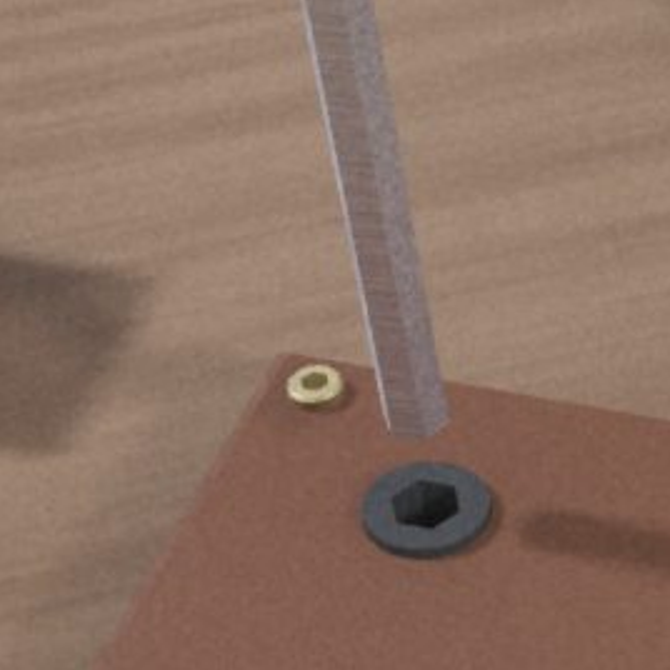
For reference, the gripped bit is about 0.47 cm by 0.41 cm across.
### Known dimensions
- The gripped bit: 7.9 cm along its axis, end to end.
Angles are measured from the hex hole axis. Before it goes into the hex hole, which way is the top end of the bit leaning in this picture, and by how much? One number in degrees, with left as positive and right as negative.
2°
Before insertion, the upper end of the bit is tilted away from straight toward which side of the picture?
Left
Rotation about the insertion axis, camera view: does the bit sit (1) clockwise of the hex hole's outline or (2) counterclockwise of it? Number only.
2
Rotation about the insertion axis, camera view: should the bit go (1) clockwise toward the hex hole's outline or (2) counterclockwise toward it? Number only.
1
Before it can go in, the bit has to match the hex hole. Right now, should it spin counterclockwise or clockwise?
clockwise
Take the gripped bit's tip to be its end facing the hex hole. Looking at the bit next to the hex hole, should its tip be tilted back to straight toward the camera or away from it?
Its tip should be tilted back toward the camera.
